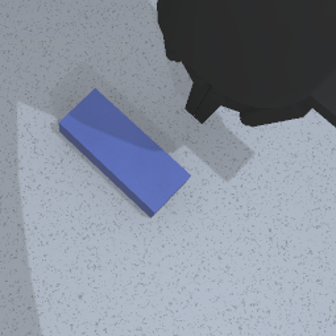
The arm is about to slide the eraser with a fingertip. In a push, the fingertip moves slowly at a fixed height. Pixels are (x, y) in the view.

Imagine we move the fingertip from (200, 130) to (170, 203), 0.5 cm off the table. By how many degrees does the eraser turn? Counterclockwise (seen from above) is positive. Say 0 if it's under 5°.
-28
